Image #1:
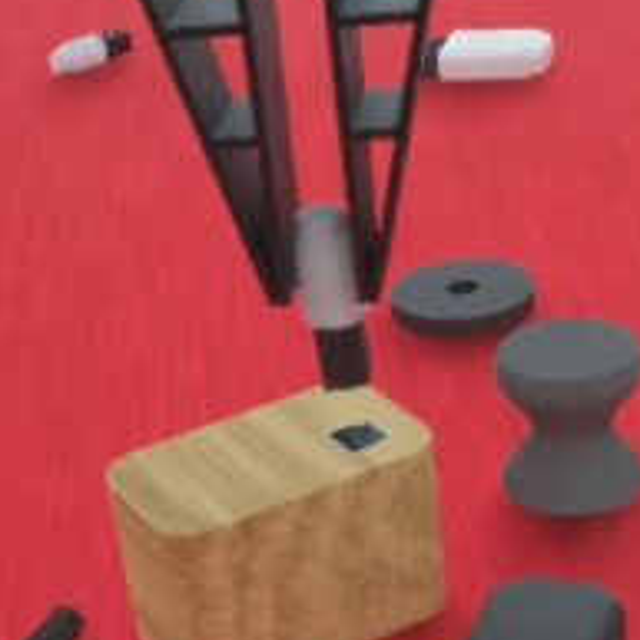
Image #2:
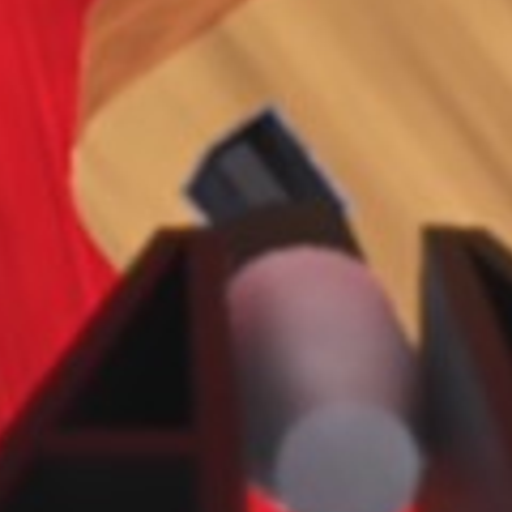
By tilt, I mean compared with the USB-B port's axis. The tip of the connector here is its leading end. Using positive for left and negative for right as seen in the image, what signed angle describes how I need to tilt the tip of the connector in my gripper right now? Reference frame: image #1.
3°

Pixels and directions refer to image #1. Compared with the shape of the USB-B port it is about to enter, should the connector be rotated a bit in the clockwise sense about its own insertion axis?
No

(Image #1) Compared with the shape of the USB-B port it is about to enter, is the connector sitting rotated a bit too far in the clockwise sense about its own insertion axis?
Yes

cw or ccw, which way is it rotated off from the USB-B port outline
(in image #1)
cw

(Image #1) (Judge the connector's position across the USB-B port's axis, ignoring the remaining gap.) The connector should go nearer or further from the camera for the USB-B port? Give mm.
Nearer, 1.0 mm.

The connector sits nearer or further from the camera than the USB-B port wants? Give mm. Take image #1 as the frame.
Further, 1.0 mm.

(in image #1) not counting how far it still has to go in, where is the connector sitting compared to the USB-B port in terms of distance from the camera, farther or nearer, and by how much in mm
farther, 1.0 mm

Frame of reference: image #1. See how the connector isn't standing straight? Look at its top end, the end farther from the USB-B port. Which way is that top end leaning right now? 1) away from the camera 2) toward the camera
2

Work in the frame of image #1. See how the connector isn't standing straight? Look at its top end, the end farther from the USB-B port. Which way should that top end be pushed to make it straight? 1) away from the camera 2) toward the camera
1

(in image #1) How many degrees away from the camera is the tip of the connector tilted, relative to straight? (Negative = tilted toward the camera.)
2°
